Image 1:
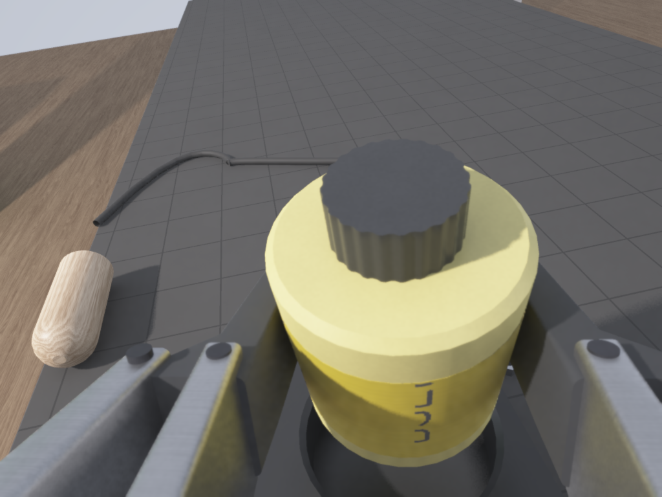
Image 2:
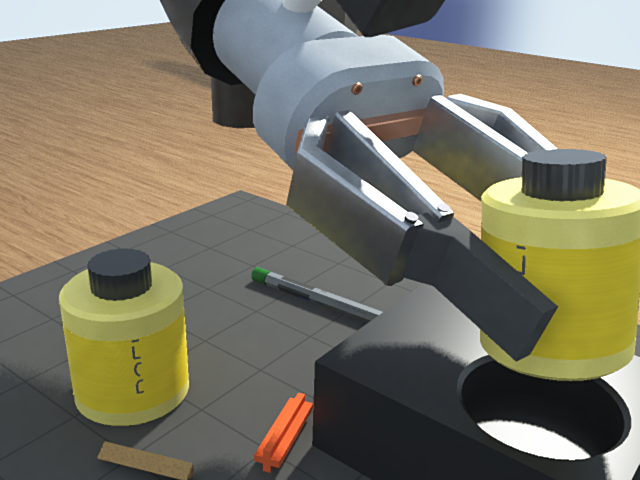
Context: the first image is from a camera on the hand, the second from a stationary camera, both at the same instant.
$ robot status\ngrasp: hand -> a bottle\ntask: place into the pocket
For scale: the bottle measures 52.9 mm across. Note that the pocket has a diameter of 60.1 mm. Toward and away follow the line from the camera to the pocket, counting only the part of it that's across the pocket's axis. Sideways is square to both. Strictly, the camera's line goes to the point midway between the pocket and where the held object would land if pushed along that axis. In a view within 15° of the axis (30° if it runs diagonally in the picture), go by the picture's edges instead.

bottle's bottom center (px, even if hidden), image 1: [400, 372]
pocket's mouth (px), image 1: [398, 424]
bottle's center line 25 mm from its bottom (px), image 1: [398, 324]
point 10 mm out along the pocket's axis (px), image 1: [397, 407]
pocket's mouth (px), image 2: [541, 399]
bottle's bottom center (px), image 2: [554, 346]
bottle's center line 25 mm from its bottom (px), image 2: [557, 282]
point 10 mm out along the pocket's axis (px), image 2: [546, 377]
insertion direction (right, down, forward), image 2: [-0.03, 0.90, 0.43]
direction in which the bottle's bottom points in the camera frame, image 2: [0.06, 0.95, 0.30]
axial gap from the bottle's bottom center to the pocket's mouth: 25 mm
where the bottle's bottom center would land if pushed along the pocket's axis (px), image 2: [542, 402]
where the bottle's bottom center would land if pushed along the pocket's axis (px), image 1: [402, 420]
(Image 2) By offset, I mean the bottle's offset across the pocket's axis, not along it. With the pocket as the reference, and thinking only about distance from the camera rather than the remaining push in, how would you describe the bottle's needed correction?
Further from the camera
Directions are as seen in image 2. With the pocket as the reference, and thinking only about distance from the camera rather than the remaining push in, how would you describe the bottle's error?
Closer to the camera than the target
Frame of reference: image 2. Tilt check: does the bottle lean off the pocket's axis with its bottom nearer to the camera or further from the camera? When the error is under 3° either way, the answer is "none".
nearer
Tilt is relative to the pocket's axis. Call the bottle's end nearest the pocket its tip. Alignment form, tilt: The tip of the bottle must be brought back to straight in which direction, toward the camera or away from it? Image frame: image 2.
The tip must be brought back 5° away from the camera.
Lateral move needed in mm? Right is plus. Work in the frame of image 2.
-1 mm
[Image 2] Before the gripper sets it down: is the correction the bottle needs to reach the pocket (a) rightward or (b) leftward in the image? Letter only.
b
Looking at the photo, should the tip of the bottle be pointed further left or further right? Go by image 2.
It should be pointed further left.
